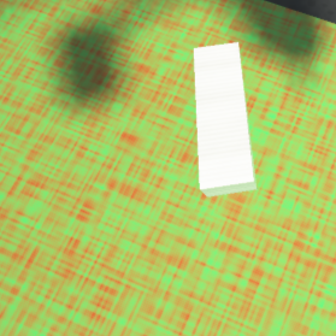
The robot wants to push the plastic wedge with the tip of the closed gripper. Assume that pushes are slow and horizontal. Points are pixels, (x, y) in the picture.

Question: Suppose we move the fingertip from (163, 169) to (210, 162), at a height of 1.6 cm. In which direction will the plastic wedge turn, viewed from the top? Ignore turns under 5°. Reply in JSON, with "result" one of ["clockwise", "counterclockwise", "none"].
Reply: {"result": "counterclockwise"}
